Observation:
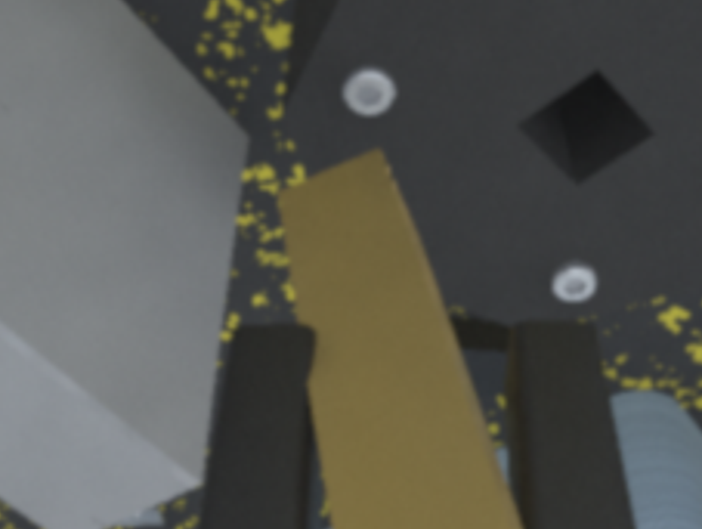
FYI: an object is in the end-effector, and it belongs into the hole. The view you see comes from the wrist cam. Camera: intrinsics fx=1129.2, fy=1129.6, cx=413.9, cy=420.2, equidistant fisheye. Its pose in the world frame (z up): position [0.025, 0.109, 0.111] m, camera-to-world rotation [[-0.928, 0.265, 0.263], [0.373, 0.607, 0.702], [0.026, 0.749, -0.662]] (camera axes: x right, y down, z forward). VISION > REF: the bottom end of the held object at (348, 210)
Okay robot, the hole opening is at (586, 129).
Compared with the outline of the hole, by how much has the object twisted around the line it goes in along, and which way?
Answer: Clockwise, 22°.
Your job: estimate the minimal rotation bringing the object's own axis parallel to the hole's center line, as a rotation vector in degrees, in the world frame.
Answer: [-6, 11, 0]
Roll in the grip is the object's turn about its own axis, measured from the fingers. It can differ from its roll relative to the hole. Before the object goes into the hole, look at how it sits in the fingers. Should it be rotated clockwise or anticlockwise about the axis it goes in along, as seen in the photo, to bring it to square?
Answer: It should be rotated clockwise.
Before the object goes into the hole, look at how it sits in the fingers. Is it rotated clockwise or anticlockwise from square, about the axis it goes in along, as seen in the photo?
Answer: It's rotated anticlockwise from square.
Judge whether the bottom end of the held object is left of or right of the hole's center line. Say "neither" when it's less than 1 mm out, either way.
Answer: Left
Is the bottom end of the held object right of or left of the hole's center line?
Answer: Left
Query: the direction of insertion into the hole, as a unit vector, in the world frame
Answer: [0.00, 0.00, -1.00]
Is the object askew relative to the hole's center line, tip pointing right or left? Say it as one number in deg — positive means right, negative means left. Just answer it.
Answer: -10
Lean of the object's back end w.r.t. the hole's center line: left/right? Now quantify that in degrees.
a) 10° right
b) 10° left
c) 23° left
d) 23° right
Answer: a
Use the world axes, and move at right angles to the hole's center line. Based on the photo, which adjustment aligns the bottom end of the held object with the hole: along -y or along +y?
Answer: +y
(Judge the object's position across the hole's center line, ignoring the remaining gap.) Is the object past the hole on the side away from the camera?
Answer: No
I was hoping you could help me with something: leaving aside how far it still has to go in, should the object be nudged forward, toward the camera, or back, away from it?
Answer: back
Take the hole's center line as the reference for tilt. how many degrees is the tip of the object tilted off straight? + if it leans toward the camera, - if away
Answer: -8°
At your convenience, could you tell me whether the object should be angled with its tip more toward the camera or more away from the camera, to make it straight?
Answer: Toward
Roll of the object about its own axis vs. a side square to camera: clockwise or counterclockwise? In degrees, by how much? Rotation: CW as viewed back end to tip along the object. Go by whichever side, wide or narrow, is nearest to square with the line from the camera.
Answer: Counterclockwise, 9°
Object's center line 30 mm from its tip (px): (408, 437)
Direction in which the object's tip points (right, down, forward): [-0.17, -0.62, 0.76]
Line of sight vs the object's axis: 29°
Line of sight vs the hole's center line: 35°
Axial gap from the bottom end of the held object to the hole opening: 12.3 mm
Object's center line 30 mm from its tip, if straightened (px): (341, 495)
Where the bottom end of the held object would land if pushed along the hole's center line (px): (350, 128)
